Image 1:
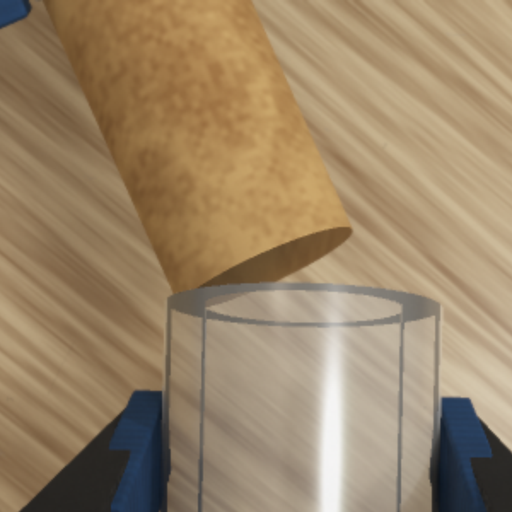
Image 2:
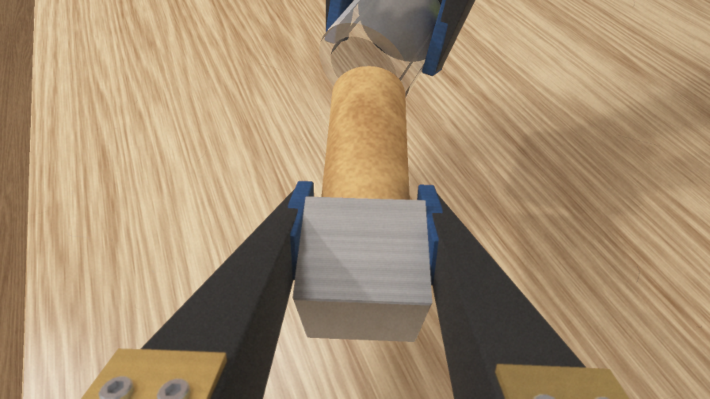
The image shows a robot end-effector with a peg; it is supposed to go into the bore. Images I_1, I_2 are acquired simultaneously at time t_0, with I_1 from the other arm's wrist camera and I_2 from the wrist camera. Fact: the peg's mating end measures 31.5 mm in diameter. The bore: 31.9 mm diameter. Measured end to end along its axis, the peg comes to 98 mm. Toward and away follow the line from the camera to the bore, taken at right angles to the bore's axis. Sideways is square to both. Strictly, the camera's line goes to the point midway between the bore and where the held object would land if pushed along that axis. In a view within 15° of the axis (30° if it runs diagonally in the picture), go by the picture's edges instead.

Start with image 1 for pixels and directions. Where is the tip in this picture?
(266, 270)
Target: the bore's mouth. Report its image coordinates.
(303, 308)
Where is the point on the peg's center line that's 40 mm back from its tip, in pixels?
(168, 49)
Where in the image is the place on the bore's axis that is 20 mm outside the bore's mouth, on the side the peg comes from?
(306, 183)
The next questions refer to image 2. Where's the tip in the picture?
(368, 96)
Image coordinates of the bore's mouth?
(363, 70)
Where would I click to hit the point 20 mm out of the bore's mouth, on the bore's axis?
(340, 99)
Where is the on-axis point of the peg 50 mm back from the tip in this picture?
(365, 190)
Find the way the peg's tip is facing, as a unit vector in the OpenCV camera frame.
[0.04, -0.83, 0.56]
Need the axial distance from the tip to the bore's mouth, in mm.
7.2 mm
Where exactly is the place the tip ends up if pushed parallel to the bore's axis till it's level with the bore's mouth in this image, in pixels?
(375, 86)
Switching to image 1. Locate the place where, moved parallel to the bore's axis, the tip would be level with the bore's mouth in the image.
(265, 313)
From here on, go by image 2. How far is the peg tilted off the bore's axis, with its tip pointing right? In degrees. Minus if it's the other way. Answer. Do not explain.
-22
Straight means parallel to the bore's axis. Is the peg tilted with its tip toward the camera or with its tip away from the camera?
It's tilted 13° with its tip away from the camera.
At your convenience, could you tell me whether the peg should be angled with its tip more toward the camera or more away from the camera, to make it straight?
Toward
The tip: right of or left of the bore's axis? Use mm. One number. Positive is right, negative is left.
8.4
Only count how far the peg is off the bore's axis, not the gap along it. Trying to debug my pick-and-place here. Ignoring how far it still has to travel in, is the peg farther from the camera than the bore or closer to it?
Farther
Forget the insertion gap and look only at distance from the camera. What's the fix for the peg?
Move it toward the camera.
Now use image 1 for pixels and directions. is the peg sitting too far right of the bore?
no
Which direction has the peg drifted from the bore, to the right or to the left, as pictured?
It has drifted to the left.
